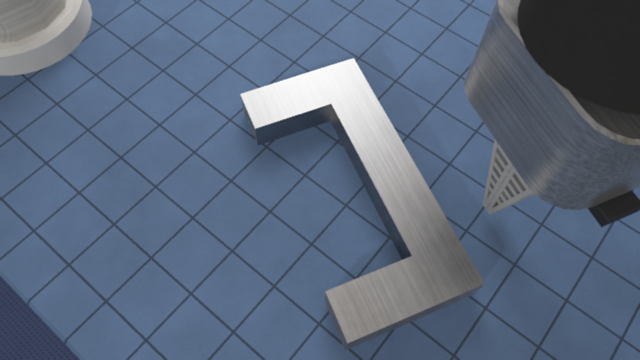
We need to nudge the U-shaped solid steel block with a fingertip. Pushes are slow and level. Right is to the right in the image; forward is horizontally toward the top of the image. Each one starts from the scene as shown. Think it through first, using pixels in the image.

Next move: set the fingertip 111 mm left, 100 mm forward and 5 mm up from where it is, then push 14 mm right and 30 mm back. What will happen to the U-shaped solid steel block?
Center of mass: (365, 181)
Path: (296, 58) to (318, 97)
Looking along the push, its line passes 1 mm right of the center of mass.
That leaves almost no lever to turn it.
Answer: It slides along with almost no turn.

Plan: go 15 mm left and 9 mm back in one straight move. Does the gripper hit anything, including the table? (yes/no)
Path of the gripper's tip: (493, 206) to (468, 220)
Height above the table: 8 mm to 8 mm
Nothing is in the way.
Answer: no

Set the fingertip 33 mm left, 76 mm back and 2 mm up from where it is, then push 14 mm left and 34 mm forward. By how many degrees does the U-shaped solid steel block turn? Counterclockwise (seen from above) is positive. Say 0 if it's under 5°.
Center of mass: (365, 181)
Path: (451, 348) to (415, 277)
Looking along the push, its line passes 1 mm left of the center of mass.
That leaves almost no lever to turn it.
Answer: 0

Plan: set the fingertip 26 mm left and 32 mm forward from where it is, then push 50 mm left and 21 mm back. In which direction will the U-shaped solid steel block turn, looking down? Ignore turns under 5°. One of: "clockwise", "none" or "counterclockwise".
Center of mass: (365, 181)
Path: (440, 156) to (355, 188)
Looking along the push, its line passes 1 mm left of the center of mass.
That leaves almost no lever to turn it.
Answer: none

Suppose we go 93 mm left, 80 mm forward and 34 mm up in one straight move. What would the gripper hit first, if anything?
Path of the gripper's tip: (493, 206) to (324, 51)
Height above the table: 8 mm to 42 mm
Nothing is in the way.
Answer: Nothing
